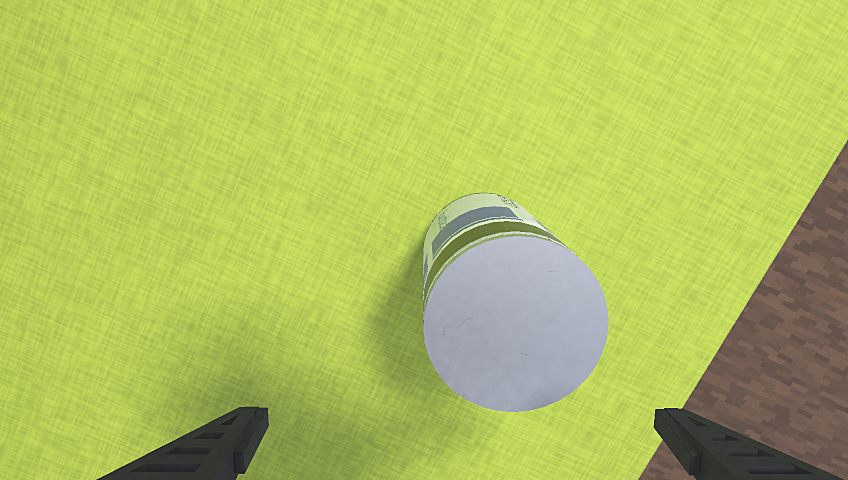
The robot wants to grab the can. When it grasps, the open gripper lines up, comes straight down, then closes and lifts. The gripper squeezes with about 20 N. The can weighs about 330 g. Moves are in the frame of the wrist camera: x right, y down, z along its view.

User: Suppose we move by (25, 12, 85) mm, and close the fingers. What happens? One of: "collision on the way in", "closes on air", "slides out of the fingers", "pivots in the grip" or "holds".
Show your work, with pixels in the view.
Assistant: Open fingertips: (386, 383) and (632, 384)
Their height above the table: 101 mm
Way in: clear.
The fingers overlap it by 21 mm from their tips.
They meet a corner or a slope.
That's too steep for friction to hold.
Answer: slides out of the fingers

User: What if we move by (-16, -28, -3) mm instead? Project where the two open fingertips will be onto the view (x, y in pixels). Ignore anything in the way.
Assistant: (203, 309) and (595, 311)

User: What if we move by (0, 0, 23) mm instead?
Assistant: (289, 392) and (622, 393)

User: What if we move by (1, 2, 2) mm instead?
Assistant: (276, 420) and (656, 422)

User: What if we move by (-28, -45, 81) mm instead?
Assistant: (252, 240) and (501, 241)
